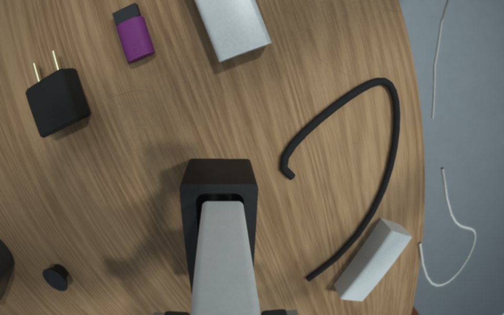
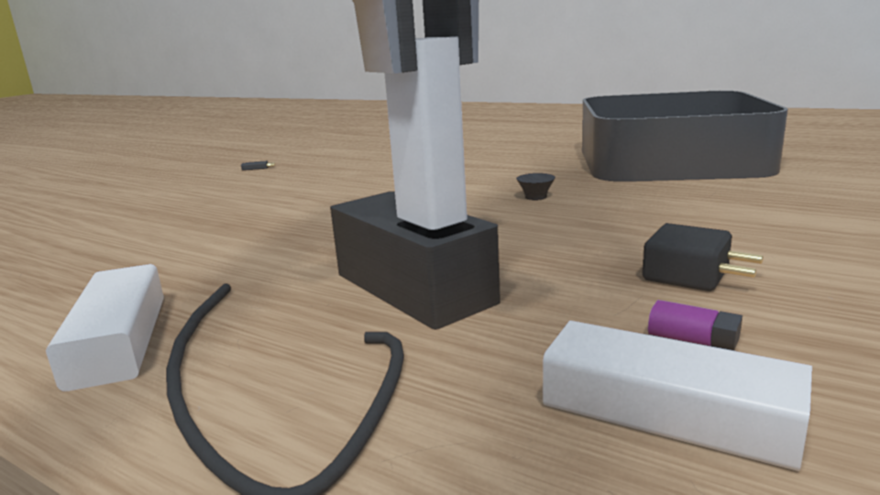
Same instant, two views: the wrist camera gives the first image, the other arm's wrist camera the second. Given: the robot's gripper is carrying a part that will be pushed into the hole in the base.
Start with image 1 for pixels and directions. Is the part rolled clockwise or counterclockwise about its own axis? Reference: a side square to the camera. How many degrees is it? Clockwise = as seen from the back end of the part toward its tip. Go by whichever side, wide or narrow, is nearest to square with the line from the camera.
0 degrees

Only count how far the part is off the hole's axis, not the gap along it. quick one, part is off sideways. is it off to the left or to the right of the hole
to the right

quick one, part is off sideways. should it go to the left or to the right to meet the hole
to the left

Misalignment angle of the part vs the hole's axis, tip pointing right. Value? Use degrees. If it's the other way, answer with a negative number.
0

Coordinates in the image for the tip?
(223, 225)

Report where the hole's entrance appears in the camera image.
(220, 221)

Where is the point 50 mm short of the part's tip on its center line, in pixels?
(224, 294)

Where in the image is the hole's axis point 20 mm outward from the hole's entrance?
(220, 242)

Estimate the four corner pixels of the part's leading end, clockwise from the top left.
(201, 201), (243, 201), (242, 247), (204, 247)

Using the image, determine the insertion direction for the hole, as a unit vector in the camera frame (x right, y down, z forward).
[-0.10, -0.33, 0.94]

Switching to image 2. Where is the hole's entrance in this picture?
(434, 225)

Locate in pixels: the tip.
(431, 217)

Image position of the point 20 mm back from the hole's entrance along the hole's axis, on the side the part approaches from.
(432, 185)

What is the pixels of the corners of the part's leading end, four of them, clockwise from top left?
(394, 215), (430, 205), (470, 218), (432, 230)

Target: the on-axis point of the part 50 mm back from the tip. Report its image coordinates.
(424, 111)

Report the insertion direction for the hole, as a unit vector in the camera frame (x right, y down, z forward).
[0.06, 0.93, 0.35]

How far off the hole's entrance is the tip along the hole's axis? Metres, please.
0.0045 m

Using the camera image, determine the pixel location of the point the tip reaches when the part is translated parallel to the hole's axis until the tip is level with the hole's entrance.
(432, 226)

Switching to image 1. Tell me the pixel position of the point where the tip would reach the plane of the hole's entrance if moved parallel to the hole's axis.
(222, 221)
